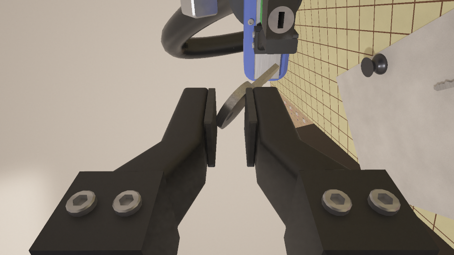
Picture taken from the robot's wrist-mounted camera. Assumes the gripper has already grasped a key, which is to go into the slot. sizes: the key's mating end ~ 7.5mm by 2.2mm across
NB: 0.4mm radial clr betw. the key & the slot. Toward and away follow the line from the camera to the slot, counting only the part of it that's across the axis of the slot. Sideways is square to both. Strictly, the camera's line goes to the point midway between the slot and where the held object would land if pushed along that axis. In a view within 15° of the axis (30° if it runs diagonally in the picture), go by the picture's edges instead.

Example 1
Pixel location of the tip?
[276, 68]

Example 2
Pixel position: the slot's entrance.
[281, 20]

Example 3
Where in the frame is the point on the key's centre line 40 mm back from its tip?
[227, 112]

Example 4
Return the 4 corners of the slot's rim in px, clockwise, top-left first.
[278, 11], [284, 11], [283, 28], [277, 28]

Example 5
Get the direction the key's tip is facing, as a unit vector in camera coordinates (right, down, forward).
[0.56, -0.54, 0.63]

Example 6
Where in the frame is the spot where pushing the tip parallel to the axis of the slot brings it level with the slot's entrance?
[269, 45]

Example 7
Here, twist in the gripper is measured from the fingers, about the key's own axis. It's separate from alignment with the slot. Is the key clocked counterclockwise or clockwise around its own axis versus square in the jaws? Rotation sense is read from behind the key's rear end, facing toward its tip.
clockwise

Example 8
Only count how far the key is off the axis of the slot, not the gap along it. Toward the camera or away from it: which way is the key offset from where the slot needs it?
Away

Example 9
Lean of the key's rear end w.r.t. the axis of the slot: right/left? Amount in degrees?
left, 30°

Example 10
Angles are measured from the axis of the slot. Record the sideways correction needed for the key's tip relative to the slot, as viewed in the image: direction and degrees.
Left, 30°

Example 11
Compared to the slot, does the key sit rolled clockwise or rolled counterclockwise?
clockwise

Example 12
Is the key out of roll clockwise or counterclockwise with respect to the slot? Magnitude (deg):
clockwise, 25°
